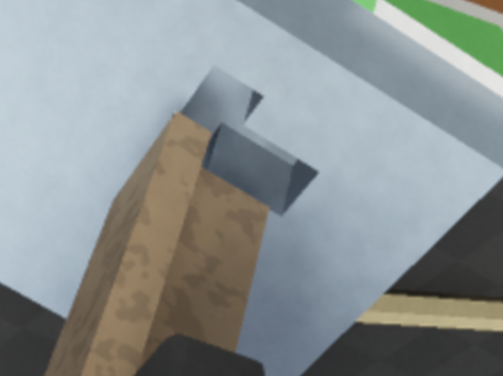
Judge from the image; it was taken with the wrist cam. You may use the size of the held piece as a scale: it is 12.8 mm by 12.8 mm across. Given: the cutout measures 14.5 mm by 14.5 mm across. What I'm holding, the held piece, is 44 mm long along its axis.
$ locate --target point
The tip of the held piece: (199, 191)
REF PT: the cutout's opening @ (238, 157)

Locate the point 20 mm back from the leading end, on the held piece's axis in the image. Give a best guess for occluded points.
(157, 329)
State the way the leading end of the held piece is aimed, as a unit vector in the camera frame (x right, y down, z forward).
[0.22, -0.68, 0.70]
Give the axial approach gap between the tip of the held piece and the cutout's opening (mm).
4.8 mm
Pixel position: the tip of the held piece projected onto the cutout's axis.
(230, 186)
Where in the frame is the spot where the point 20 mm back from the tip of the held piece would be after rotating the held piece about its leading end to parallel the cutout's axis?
(157, 329)
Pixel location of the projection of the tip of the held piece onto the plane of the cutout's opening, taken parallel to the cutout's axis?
(208, 162)
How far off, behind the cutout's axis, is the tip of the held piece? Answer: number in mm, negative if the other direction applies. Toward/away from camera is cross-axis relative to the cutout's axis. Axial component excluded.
1.6
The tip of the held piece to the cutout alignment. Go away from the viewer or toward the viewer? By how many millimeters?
Toward, 1.6 mm
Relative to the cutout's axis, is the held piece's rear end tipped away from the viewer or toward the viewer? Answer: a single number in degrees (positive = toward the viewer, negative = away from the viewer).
0
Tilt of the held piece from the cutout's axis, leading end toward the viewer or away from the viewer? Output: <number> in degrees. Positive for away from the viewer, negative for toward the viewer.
0
